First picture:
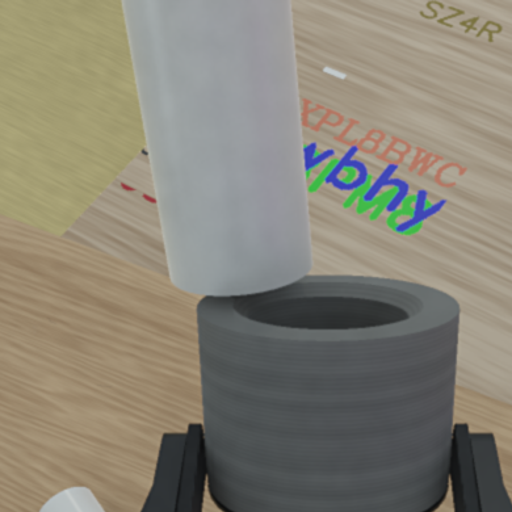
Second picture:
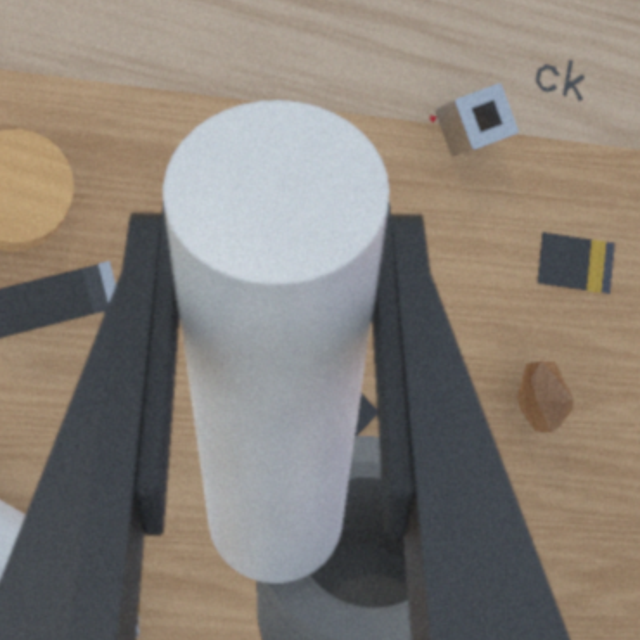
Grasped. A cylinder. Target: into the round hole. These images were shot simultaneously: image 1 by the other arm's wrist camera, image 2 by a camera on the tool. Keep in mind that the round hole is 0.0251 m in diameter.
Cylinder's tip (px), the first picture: (241, 269)
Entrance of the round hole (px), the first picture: (328, 303)
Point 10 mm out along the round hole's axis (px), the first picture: (328, 237)
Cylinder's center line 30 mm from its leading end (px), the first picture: (215, 66)
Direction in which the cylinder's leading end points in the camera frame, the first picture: [0.07, 0.84, 0.54]
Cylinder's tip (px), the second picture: (275, 516)
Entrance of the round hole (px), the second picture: (370, 534)
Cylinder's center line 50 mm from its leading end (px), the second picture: (275, 389)
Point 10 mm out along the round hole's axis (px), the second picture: (374, 506)
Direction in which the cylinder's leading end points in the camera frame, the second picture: [0.01, 0.53, 0.85]
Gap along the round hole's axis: 3.3 mm
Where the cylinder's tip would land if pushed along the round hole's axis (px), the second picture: (275, 526)
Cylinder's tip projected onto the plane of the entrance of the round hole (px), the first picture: (242, 289)
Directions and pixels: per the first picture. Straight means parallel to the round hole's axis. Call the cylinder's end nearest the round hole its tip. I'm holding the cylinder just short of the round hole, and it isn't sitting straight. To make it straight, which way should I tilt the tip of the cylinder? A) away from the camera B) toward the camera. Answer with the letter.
B
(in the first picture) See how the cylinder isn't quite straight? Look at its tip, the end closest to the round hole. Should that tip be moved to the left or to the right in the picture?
Left
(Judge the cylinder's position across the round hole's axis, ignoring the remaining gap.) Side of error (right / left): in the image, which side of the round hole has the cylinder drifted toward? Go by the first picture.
Left
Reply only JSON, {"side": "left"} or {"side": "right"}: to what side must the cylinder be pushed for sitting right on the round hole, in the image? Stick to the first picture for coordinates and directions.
{"side": "right"}
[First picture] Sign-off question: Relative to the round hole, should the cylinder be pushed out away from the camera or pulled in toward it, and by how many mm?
In toward the camera, 9.8 mm
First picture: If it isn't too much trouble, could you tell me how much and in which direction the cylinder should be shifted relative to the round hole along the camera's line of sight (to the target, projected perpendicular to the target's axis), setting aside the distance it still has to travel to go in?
9.8 mm toward the camera
